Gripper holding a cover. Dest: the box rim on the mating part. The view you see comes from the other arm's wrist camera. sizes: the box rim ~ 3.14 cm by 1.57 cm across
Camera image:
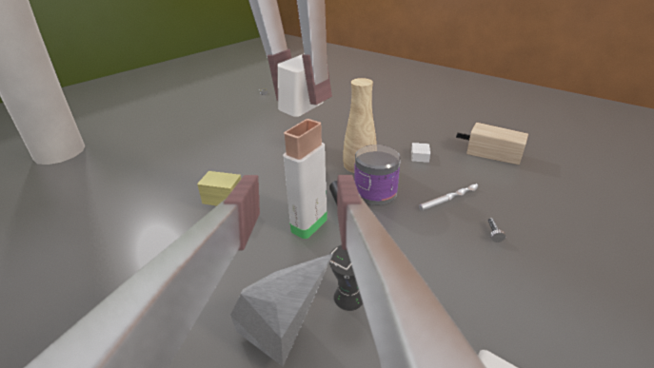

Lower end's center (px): (301, 105)
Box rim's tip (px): (302, 127)
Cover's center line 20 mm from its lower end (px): (302, 80)
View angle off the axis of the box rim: 63 degrees
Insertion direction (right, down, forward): [0.04, 0.85, 0.52]
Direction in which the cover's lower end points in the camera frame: [-0.05, 0.82, 0.58]
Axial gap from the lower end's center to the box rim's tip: 22.1 mm
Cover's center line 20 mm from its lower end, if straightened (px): (299, 80)
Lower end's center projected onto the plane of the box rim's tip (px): (303, 130)
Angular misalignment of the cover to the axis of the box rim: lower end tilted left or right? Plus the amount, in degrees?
5 degrees left
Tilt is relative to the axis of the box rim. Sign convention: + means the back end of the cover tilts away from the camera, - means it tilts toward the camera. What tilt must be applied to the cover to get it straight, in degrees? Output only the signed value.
+4
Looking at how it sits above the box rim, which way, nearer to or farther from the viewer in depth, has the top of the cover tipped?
Toward the viewer
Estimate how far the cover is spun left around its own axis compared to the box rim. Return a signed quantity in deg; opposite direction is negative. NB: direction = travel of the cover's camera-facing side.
1
